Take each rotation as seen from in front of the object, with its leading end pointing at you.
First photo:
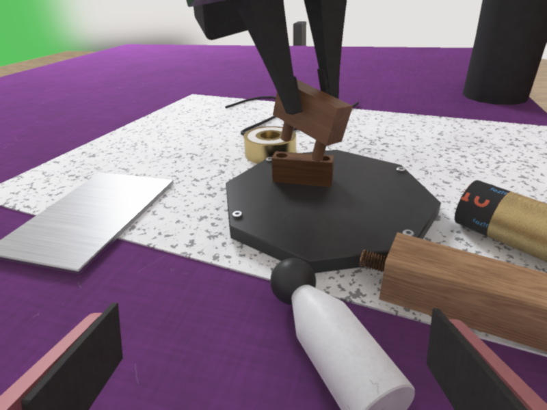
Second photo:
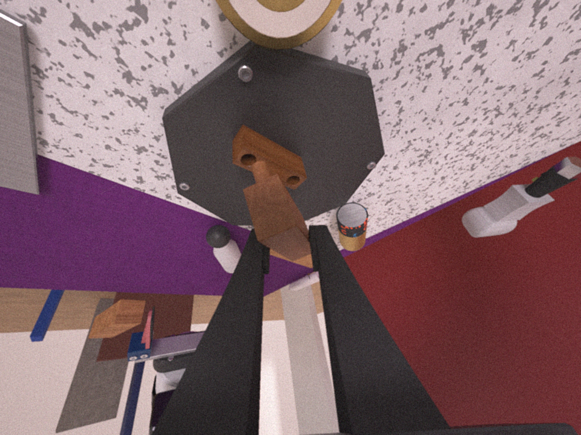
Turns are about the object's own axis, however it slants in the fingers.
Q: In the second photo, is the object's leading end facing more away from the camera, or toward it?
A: away

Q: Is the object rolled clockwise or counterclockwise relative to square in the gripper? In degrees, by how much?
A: 15° clockwise
